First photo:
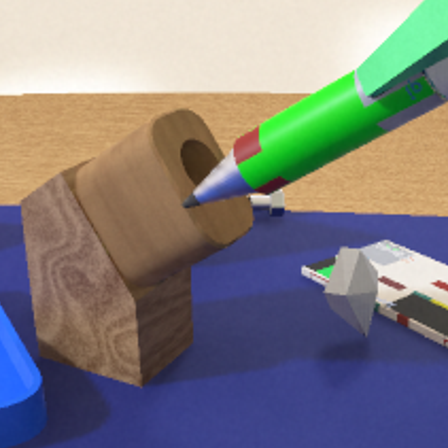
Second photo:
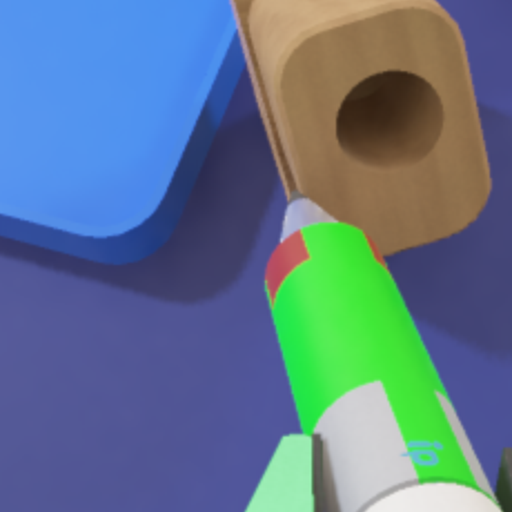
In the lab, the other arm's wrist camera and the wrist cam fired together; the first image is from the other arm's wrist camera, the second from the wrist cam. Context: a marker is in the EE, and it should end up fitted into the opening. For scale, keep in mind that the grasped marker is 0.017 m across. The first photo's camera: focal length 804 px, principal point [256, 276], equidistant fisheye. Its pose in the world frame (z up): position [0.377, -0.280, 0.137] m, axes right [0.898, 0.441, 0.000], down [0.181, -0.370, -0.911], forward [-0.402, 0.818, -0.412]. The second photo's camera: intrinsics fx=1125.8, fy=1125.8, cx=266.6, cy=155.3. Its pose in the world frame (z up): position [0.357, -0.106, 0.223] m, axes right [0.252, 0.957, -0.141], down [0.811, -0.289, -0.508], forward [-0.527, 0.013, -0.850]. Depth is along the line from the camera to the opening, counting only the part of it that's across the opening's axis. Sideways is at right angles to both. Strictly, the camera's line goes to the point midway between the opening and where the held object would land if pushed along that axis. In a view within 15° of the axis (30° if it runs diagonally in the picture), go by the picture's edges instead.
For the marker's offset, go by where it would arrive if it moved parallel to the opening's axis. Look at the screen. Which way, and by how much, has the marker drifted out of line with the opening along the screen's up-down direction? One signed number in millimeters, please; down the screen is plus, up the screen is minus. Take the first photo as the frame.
+7.2 mm
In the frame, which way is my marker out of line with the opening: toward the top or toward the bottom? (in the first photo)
bottom
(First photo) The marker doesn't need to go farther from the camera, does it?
Yes, it does.
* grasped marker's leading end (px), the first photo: [184, 205]
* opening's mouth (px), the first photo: [202, 165]
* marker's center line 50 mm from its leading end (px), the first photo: [328, 124]
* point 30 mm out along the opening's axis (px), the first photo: [280, 119]
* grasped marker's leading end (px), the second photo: [295, 195]
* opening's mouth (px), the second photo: [390, 122]
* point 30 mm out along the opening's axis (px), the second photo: [441, 205]
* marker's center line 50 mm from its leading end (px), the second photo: [359, 372]
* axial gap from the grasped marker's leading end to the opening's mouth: 0.1 mm
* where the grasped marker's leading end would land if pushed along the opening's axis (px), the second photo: [295, 194]
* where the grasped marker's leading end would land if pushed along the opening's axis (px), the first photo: [183, 205]
